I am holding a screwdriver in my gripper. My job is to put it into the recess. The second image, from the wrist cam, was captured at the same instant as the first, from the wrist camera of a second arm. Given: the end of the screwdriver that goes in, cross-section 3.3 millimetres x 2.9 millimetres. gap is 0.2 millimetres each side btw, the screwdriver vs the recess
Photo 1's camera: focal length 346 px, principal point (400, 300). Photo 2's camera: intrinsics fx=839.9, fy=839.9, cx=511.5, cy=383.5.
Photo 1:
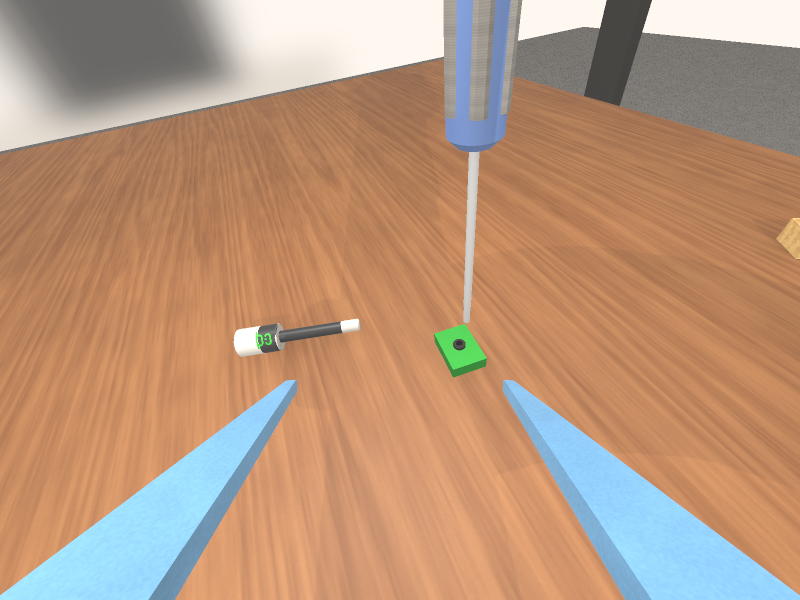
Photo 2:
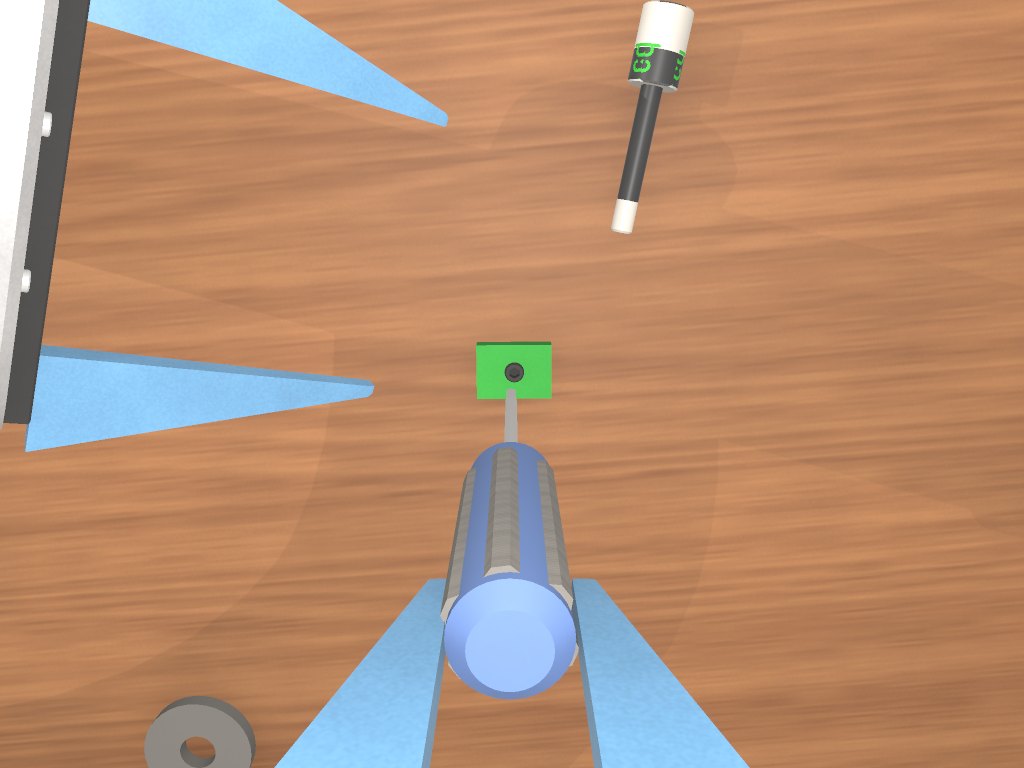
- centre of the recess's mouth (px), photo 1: (459, 343)
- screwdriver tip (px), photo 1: (466, 321)
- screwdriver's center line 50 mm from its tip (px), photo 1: (470, 232)
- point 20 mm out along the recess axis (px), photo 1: (460, 316)
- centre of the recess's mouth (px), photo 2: (514, 373)
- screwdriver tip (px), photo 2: (511, 393)
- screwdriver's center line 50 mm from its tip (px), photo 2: (511, 436)
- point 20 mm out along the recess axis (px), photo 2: (514, 386)
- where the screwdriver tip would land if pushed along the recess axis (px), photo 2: (511, 381)
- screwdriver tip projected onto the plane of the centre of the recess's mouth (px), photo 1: (465, 342)
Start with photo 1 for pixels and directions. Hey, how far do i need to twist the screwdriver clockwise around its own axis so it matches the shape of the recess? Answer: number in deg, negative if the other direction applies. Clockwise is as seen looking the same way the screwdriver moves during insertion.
0
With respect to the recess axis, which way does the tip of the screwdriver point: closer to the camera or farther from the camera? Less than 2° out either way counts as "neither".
neither
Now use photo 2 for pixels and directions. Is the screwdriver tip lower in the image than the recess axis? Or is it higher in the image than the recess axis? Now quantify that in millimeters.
lower, 2.9 mm
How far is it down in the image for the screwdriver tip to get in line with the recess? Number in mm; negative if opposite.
-2.9
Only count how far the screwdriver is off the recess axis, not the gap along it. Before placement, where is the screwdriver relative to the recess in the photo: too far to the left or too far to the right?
It's too far to the left.
